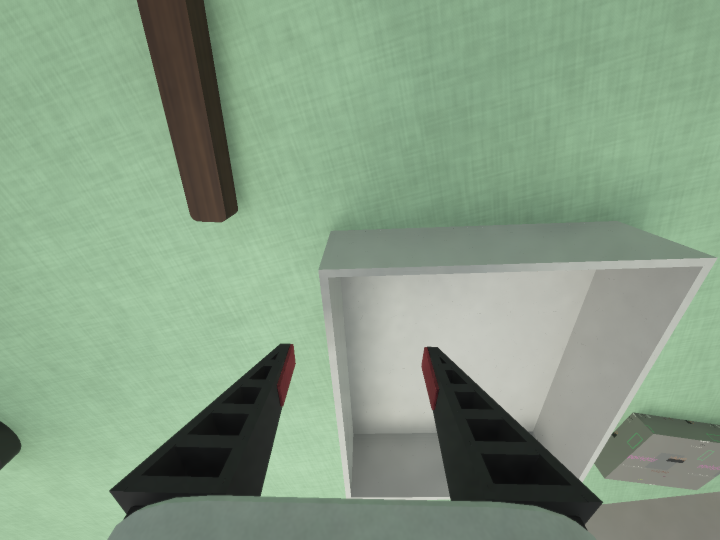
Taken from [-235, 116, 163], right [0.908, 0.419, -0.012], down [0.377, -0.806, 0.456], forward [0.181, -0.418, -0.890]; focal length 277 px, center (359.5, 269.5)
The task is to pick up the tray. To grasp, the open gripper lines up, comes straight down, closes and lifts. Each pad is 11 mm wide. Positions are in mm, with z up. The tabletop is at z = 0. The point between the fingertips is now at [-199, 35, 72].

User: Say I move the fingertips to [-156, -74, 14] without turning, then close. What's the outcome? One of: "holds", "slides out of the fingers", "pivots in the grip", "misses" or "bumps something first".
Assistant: holds

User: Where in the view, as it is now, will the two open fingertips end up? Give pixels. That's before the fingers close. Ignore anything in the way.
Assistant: [317, 410] and [386, 411]

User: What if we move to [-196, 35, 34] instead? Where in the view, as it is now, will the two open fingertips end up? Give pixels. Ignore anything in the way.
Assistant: [315, 307] and [415, 309]

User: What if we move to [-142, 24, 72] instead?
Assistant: [397, 405] and [511, 408]
